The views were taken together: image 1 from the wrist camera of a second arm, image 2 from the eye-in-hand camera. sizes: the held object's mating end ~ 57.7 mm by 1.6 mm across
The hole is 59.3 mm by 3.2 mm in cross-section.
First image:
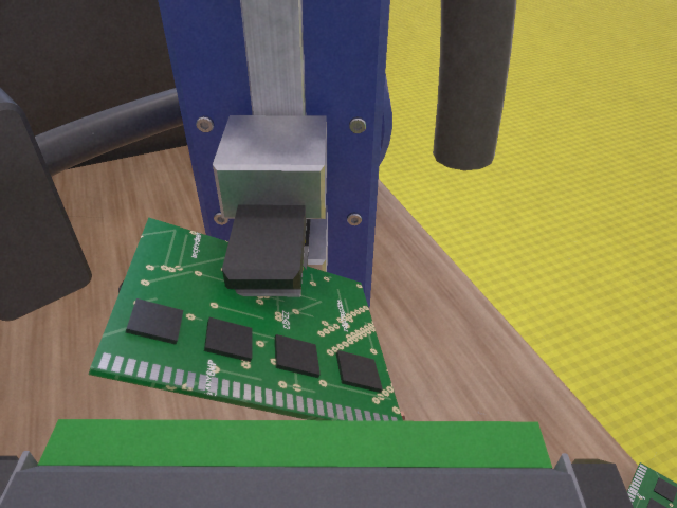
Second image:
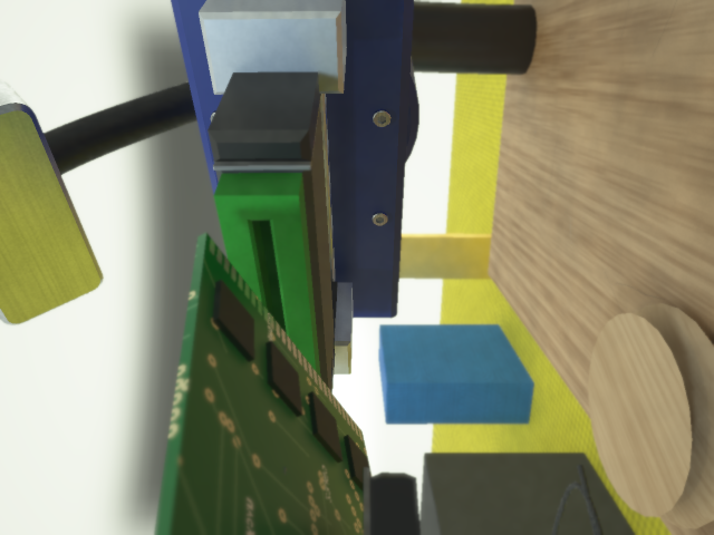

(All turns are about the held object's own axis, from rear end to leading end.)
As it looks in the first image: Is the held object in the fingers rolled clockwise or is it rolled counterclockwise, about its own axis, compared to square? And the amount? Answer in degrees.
clockwise, 25°
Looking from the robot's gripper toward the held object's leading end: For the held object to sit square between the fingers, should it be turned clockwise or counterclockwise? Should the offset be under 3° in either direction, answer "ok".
clockwise
